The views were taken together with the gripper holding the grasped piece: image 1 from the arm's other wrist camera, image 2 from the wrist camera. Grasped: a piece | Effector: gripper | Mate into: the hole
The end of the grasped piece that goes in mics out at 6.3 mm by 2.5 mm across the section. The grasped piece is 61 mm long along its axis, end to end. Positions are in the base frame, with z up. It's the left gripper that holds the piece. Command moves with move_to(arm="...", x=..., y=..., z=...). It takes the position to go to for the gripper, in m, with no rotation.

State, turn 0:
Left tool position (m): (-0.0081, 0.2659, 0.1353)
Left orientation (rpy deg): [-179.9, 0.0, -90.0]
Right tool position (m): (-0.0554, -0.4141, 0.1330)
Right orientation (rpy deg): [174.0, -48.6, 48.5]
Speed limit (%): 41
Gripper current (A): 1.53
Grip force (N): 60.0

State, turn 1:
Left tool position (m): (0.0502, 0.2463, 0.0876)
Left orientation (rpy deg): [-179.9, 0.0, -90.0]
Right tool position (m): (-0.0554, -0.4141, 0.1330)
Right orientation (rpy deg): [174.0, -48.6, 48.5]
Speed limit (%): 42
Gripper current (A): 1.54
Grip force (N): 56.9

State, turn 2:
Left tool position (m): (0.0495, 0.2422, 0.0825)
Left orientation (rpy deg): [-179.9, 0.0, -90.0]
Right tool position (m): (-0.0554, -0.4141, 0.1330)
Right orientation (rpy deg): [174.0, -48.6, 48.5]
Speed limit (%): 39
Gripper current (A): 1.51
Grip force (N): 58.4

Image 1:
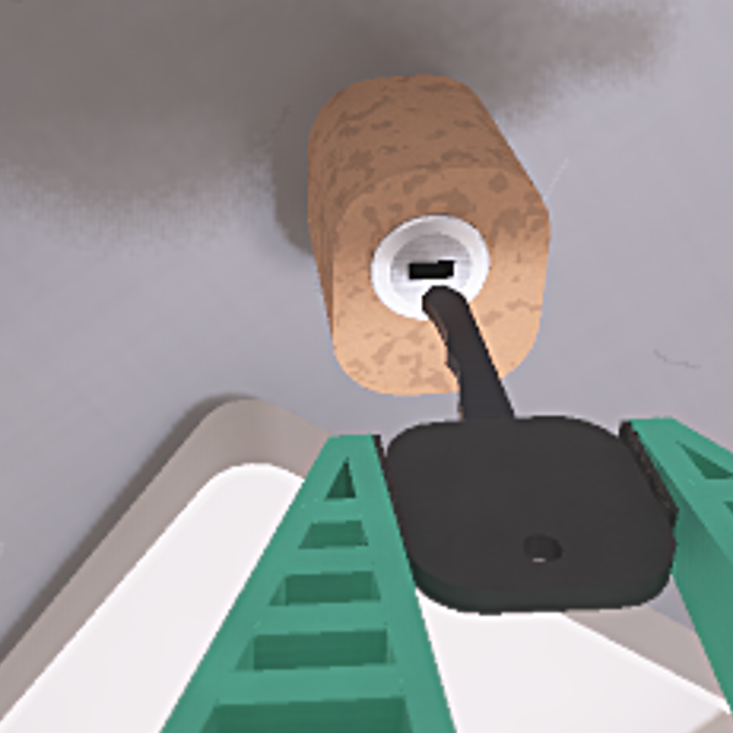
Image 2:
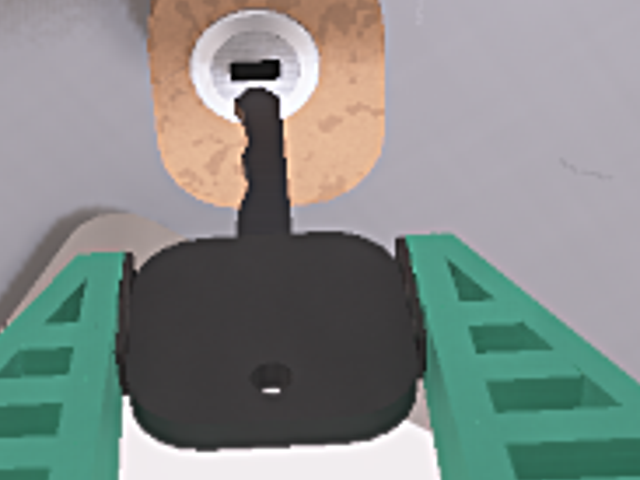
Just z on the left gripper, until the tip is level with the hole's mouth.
move_to(arm="left", x=0.0495, y=0.2422, z=0.0764)
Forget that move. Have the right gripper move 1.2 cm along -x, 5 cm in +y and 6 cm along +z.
move_to(arm="right", x=-0.0674, y=-0.3641, z=0.1930)
